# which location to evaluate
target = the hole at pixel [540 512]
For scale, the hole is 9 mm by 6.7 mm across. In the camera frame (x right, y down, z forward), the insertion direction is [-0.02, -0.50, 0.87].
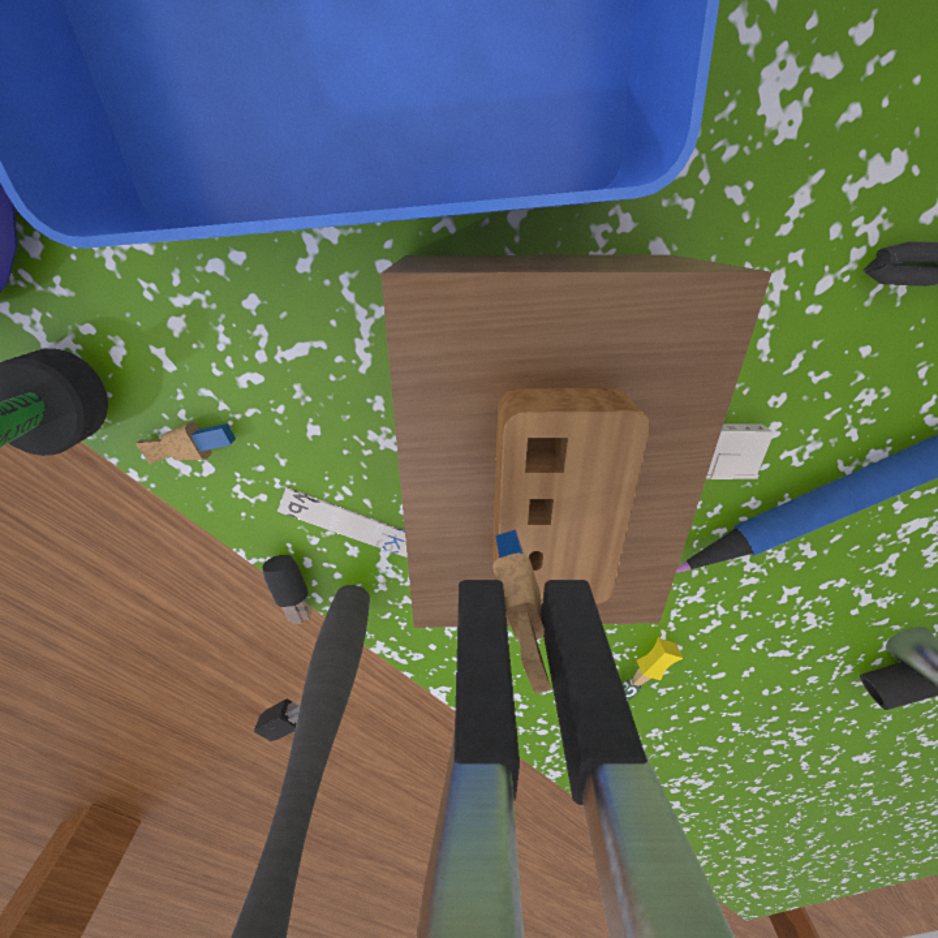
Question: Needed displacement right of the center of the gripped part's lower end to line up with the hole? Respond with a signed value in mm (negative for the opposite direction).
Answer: 10.2

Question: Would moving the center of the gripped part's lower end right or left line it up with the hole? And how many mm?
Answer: right, 10.2 mm

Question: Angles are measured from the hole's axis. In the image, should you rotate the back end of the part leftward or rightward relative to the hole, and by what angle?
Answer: Leftward, 2°

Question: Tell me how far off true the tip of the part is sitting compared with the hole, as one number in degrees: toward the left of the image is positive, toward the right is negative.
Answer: 2°

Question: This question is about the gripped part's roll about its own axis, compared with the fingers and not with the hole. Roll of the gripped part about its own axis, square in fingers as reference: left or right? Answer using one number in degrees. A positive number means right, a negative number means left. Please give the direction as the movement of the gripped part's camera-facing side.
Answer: -18

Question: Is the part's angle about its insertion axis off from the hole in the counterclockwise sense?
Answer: Yes.

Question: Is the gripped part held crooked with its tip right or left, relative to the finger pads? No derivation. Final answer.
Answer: left

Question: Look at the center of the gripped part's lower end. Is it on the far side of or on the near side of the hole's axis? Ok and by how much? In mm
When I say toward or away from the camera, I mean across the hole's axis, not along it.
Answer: far side, 1.7 mm

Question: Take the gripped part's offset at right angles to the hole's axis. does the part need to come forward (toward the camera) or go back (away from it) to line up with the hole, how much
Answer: forward, 1.7 mm

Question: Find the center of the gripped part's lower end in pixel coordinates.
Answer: (509, 542)

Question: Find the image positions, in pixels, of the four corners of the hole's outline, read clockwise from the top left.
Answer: (529, 499), (553, 498), (550, 524), (527, 525)

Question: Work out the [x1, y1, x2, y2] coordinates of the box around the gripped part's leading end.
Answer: [495, 528, 522, 555]

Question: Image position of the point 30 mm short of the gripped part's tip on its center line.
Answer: (528, 634)

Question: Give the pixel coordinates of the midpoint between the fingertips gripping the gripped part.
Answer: (522, 600)

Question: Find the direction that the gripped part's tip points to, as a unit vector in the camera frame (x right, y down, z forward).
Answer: [-0.05, -0.50, 0.86]

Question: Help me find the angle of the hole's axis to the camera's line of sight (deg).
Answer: 37 degrees

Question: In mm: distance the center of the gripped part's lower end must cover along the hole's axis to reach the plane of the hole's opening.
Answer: 8.3 mm

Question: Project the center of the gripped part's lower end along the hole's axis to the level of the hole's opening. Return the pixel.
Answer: (506, 524)

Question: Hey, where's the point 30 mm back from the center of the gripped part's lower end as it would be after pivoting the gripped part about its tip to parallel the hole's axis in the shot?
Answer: (524, 634)

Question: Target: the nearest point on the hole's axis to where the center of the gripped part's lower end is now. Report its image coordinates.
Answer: (545, 530)
